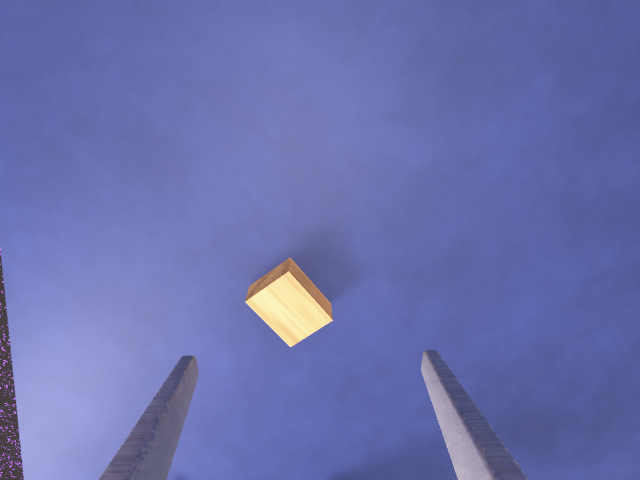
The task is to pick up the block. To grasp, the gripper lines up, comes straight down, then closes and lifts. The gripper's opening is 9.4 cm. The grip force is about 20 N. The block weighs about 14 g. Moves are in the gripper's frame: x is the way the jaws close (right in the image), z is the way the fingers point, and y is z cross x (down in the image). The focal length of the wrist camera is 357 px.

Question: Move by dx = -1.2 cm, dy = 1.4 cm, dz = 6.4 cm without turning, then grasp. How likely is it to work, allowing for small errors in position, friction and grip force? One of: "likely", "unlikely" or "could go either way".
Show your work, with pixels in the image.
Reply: Open fingertips: [209, 306] and [367, 303]
Their height above the table: 1.0 cm
Way in: clear.
The fingers overlap it by 0.7 cm from their tips.
Width at the pads: 4.2 cm
Once gripped, the pads press on it about 10° from head-on.
Weight: about 14 g
Center of mass: [290, 302], 0.1 cm horizontally from the middle of where it's gripped
The pads can hold that.
Answer: likely

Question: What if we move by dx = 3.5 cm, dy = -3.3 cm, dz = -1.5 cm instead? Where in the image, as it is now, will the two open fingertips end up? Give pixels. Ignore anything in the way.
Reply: [276, 319] and [544, 314]

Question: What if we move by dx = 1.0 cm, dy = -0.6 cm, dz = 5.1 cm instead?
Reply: [241, 288] and [414, 285]
